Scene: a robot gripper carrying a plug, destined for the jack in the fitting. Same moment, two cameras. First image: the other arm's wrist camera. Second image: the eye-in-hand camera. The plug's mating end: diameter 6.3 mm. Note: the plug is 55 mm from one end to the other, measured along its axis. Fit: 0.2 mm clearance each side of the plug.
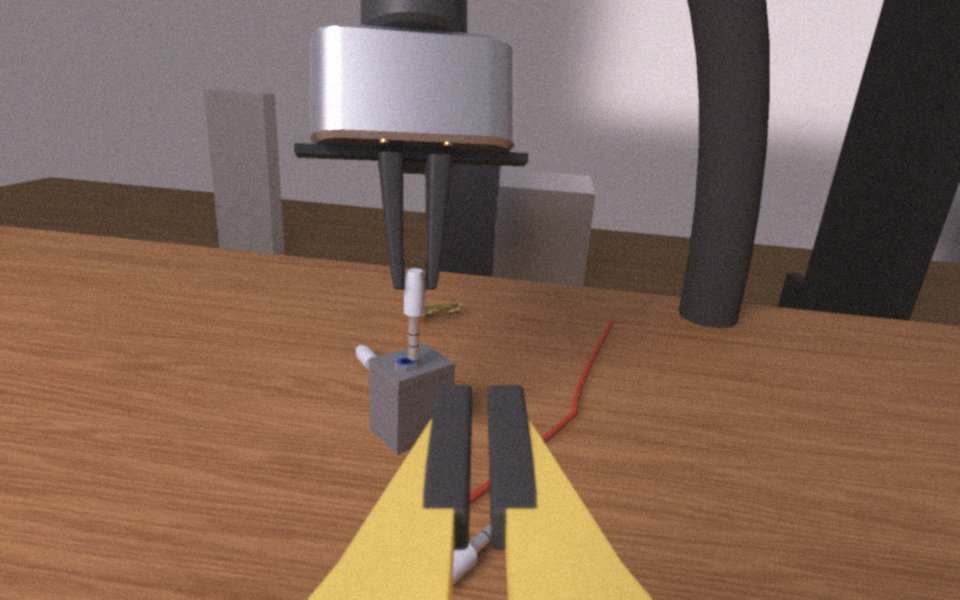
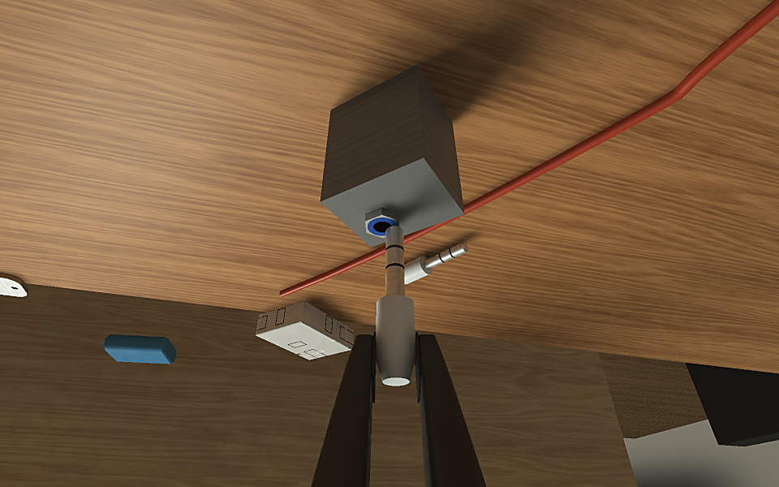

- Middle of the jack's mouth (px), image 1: (406, 361)
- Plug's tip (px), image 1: (413, 358)
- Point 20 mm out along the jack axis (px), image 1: (406, 330)
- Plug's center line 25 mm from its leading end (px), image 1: (414, 320)
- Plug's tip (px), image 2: (394, 229)
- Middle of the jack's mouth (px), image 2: (382, 226)
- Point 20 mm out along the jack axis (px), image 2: (382, 274)
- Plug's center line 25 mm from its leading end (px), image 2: (395, 290)
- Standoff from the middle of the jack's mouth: 0.0013 m
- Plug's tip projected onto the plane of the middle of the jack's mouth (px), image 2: (394, 226)
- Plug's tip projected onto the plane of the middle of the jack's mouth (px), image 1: (413, 360)
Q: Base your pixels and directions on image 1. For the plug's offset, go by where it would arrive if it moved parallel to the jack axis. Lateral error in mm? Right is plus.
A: 4.4 mm
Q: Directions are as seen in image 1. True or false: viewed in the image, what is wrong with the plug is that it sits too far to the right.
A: True
